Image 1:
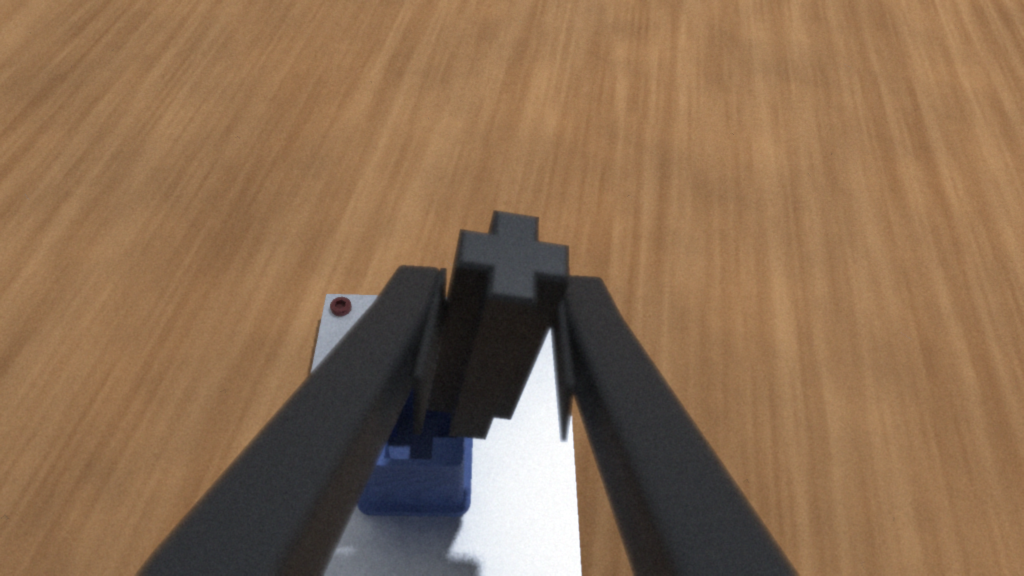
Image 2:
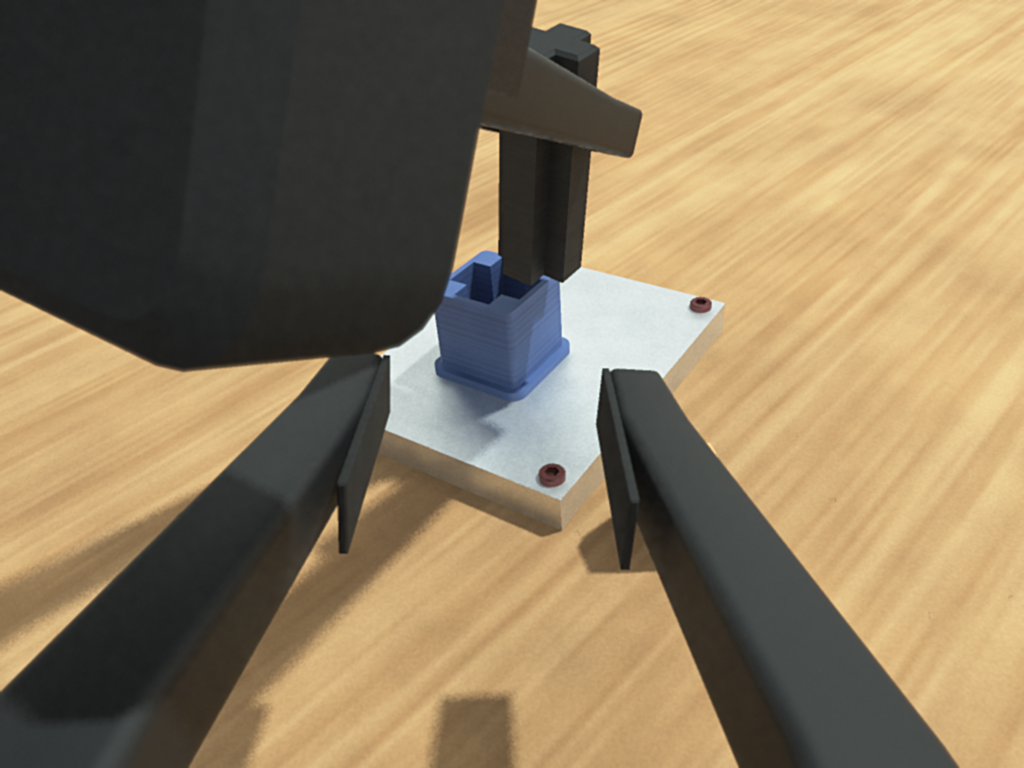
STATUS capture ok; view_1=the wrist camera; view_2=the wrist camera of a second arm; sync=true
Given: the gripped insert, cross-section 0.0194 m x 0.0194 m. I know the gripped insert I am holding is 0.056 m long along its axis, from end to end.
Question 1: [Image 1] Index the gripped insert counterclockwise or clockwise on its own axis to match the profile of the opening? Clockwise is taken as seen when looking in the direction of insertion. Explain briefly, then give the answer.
Across its tip, its midline runs from (432, 395) to (507, 405)
Matched to the opening, that would run from (432, 397) to (507, 403)
So it's rolled about 2° clockwise
Answer: Counterclockwise

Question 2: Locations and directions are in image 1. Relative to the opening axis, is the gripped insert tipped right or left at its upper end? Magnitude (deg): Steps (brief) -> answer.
Tip at (470, 400)
50 mm back along its center line: (508, 273)
If it were straight, that would be at (471, 261)
The difference has a component of 35.8 px right
At about 5.6 px/mm, that's 35.8 / 5.6 = 6.4 mm
Its upper end leans asin(6.4 / 50) = 7° that way, so its tip points left
Answer: Right, 7°

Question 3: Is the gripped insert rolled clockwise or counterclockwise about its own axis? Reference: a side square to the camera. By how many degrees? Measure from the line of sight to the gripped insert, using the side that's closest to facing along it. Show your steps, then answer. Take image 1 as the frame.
Across its tip, its midline runs from (432, 395) to (507, 405)
Square to the camera, that would run from (433, 389) to (506, 411)
So it's rolled about 11° counterclockwise
Answer: Counterclockwise, 11°

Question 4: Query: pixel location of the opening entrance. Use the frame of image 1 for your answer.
(411, 416)

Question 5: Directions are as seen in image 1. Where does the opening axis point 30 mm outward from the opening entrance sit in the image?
(403, 347)

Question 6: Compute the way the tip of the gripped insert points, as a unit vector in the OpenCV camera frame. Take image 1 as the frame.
[-0.18, 0.57, 0.80]

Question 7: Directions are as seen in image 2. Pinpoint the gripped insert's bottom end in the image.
(539, 264)

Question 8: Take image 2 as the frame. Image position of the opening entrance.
(495, 280)

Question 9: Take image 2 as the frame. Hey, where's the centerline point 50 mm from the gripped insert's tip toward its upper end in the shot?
(548, 68)

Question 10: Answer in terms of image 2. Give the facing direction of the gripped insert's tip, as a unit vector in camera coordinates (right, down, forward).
[-0.02, 0.74, 0.68]

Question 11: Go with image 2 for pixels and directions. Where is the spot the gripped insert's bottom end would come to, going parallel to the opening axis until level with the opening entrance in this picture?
(540, 292)

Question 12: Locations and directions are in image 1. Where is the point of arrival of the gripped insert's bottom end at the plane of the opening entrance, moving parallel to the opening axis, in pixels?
(469, 417)
